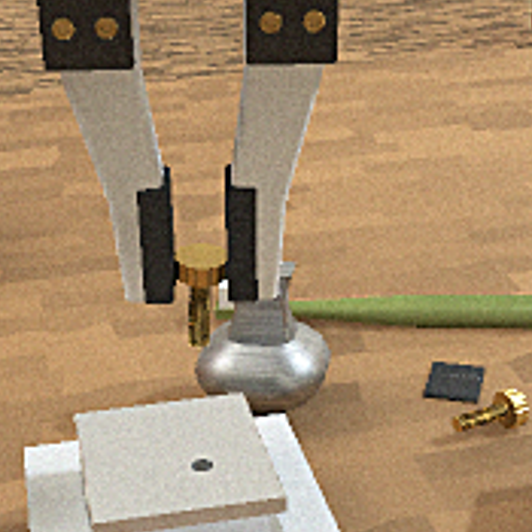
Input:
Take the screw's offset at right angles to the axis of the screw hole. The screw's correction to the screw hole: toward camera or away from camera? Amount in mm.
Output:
Toward camera, 3.0 mm.

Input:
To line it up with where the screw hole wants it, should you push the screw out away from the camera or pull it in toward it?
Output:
Pull in

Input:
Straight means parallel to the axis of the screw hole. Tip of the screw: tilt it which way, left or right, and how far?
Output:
4° to the right

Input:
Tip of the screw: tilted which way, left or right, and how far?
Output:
4° to the left

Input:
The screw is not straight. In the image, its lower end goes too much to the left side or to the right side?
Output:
left

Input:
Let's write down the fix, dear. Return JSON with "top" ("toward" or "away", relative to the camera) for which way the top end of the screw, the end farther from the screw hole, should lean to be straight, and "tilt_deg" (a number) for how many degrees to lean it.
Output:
{"top": "away", "tilt_deg": 5}

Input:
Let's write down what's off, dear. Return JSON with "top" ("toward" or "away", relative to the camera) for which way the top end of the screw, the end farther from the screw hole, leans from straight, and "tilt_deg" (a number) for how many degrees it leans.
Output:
{"top": "toward", "tilt_deg": 5}

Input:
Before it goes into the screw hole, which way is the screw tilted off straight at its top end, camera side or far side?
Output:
Camera side
